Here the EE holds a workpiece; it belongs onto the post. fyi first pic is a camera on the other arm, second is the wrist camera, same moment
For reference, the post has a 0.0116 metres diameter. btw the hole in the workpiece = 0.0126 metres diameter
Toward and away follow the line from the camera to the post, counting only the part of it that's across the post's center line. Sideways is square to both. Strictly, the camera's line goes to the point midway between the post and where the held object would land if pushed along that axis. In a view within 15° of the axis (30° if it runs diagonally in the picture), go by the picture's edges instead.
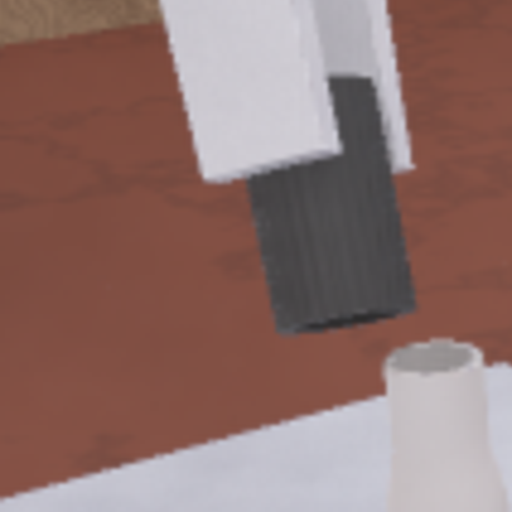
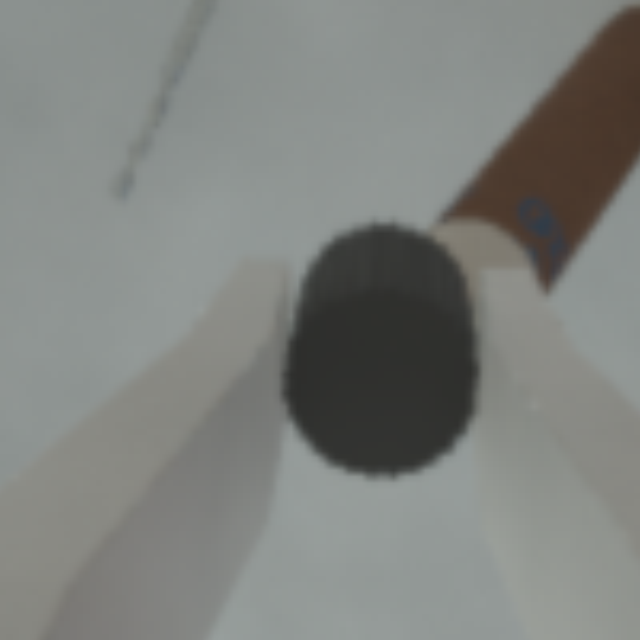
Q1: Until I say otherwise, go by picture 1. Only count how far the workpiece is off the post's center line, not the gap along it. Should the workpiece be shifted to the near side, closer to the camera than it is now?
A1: Yes

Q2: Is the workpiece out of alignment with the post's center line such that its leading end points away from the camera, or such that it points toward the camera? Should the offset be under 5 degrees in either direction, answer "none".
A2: Toward

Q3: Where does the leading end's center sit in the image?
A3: (347, 321)

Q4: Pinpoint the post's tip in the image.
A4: (433, 358)

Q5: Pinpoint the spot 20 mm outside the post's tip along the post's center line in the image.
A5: (416, 180)

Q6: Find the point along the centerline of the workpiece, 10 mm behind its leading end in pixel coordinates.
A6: (329, 231)

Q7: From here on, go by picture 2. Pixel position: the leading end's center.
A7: (384, 306)

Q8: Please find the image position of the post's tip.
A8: (401, 378)

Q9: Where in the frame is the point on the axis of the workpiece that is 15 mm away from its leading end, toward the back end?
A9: (382, 351)

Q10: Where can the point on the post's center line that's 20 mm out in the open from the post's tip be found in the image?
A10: (323, 483)

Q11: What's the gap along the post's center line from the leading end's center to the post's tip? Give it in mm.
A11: 3.9 mm

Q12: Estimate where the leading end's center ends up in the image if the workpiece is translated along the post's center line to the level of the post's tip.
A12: (399, 288)

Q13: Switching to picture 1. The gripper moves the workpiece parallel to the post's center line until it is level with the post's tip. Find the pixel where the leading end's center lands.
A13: (351, 354)

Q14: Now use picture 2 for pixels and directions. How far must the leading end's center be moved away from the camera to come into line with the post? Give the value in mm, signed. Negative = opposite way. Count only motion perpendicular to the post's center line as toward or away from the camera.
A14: 8.2

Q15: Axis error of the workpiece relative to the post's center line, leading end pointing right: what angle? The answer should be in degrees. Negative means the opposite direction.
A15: -10
